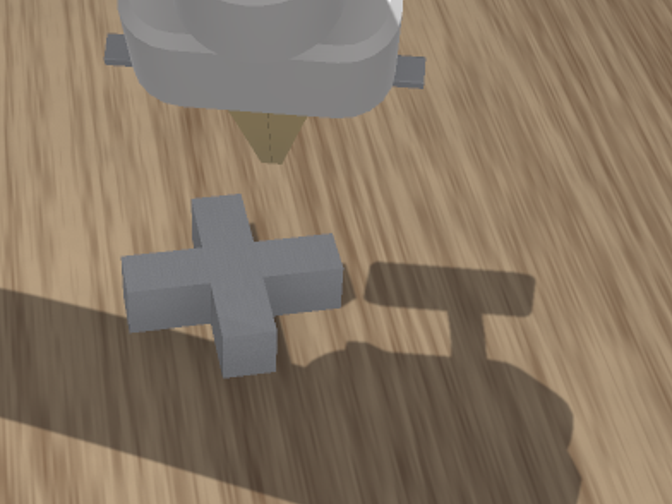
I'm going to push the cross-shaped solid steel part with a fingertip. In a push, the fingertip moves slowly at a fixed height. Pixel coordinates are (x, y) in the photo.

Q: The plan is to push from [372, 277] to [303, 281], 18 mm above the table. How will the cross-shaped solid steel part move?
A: It slides along with almost no turn.

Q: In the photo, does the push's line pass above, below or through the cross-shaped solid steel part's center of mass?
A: Through it

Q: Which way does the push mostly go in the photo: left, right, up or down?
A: left
